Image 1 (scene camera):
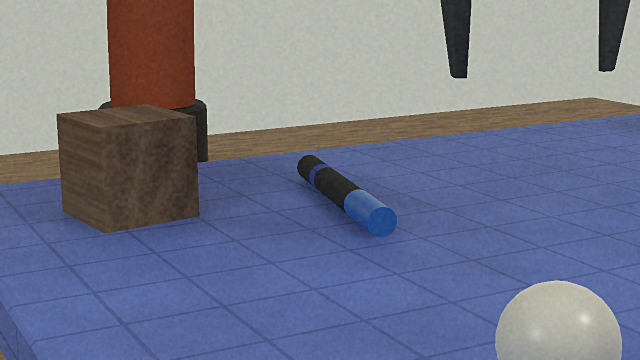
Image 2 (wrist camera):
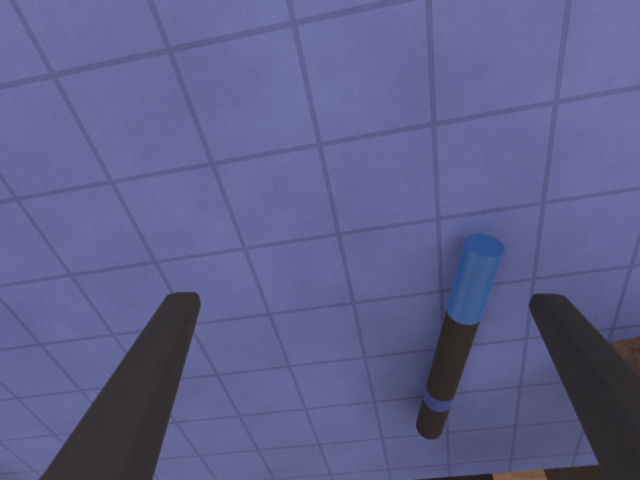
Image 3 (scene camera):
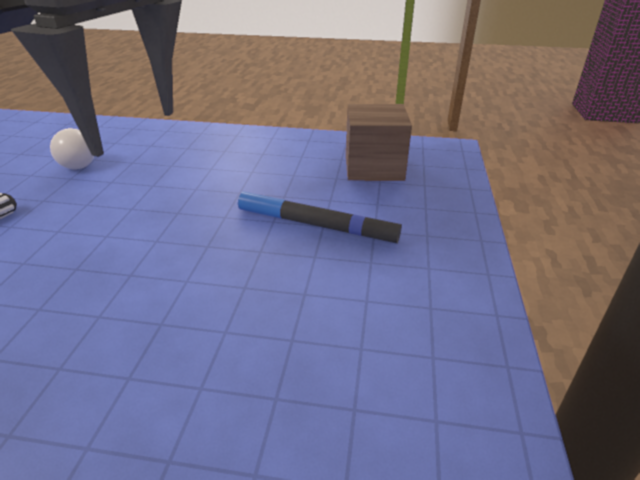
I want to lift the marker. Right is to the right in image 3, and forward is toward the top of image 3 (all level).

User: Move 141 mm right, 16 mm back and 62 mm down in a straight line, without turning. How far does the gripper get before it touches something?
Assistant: All the way
